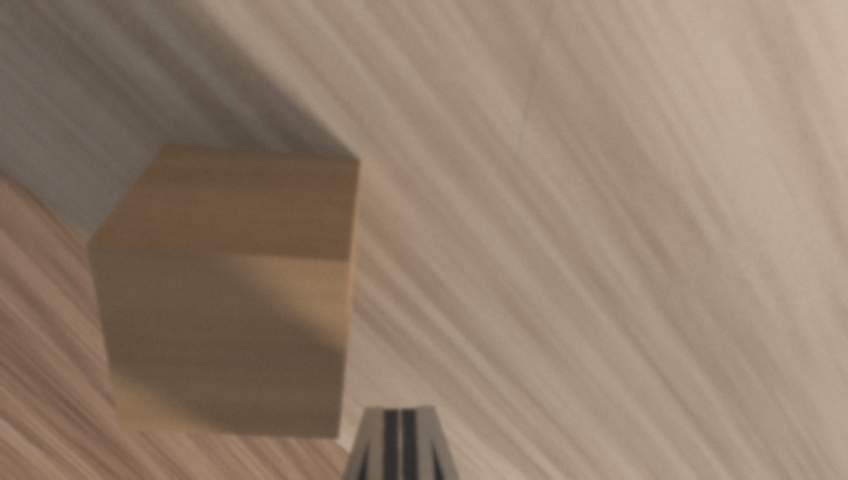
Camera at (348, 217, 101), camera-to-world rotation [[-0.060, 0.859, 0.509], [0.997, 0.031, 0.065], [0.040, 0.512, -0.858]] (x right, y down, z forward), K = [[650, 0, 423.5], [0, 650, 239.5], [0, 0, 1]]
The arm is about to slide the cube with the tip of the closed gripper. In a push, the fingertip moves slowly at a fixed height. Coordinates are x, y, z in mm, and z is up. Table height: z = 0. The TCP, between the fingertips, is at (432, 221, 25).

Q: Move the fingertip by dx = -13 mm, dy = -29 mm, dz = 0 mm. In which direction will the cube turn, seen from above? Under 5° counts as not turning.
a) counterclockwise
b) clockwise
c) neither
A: b
